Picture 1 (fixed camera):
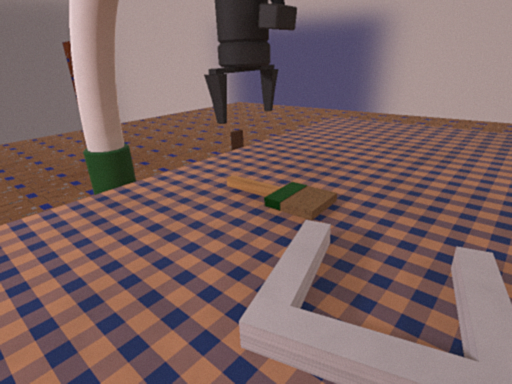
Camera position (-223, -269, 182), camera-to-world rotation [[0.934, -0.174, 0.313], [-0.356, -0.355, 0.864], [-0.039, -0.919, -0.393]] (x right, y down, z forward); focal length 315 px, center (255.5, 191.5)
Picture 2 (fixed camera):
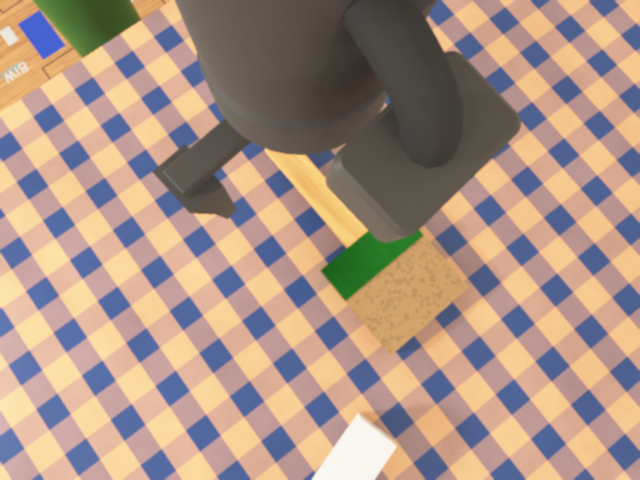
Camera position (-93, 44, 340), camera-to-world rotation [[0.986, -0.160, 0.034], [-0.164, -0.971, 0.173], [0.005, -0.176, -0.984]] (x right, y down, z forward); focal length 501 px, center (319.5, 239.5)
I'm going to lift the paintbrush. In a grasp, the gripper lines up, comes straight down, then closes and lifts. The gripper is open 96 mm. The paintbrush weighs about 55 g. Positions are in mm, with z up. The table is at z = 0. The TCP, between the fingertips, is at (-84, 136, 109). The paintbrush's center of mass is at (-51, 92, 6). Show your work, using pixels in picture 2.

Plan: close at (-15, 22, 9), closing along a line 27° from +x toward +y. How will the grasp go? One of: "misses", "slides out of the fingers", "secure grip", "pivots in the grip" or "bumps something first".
Open fingertips: (383, 389) and (497, 299)
Their height above the table: 9 mm
Way in: clear.
Between the pads: nothing. They close 9 mm to the side of it.
Answer: misses
